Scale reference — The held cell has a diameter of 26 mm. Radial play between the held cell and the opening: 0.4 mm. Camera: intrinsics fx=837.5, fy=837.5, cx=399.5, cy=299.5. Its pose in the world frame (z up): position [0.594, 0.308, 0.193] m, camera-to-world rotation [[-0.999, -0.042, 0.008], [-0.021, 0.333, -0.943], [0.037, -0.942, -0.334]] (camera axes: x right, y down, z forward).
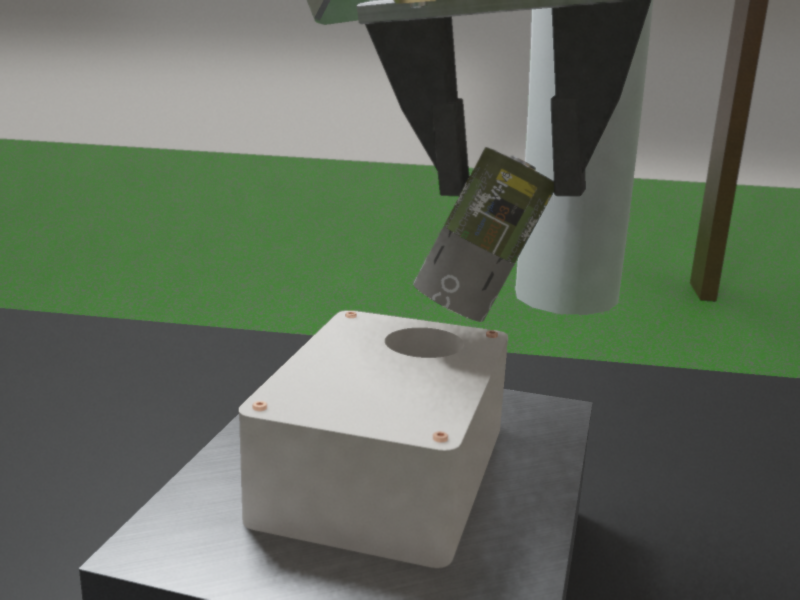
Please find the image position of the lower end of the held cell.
(447, 303)
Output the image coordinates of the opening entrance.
(424, 342)
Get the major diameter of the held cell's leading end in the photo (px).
80
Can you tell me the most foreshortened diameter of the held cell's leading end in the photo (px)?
11
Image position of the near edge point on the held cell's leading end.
(450, 311)
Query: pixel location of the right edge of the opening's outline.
(464, 344)
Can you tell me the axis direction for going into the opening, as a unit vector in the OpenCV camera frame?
[-0.04, 0.94, 0.33]
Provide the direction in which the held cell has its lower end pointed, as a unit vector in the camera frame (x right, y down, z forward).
[-0.46, 0.87, 0.16]
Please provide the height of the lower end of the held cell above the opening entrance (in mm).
15.1
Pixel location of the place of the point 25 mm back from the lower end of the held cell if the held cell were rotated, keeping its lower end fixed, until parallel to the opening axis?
(452, 228)
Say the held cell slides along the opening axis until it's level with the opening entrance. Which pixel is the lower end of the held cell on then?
(445, 346)
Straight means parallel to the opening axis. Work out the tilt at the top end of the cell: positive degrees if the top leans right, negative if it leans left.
+25°
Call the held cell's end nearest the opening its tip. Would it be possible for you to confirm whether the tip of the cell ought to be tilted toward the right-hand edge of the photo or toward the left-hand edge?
It ought to be tilted toward the right-hand edge.
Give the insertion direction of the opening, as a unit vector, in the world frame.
[0.00, 0.00, -1.00]
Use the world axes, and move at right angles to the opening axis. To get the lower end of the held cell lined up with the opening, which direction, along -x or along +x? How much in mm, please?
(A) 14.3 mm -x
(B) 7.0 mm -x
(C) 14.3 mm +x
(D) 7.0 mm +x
D
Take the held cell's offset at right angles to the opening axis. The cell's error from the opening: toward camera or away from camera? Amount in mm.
Toward camera, 2.4 mm.
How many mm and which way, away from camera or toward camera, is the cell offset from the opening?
2.4 mm toward the camera.
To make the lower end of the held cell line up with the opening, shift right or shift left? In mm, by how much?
7.1 mm left
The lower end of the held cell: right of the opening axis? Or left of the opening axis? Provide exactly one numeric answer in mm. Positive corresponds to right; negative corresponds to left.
+7.1
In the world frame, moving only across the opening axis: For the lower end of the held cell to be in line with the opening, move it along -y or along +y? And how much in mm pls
2.7 mm -y
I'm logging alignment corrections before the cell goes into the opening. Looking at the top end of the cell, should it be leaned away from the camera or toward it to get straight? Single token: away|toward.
toward
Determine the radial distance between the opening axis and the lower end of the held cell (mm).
7.5
